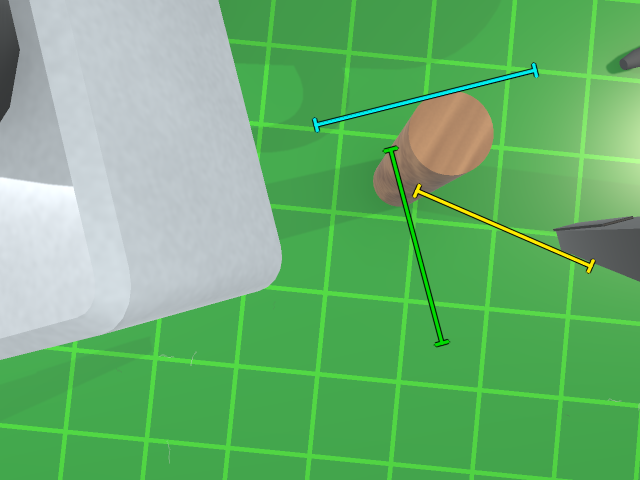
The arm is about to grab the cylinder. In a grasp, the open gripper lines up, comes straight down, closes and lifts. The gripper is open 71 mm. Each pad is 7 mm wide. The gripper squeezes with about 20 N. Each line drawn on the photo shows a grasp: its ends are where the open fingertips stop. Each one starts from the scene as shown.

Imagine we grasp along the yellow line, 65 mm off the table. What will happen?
A finger hits the cylinder on the way in.

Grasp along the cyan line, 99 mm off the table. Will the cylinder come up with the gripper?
No
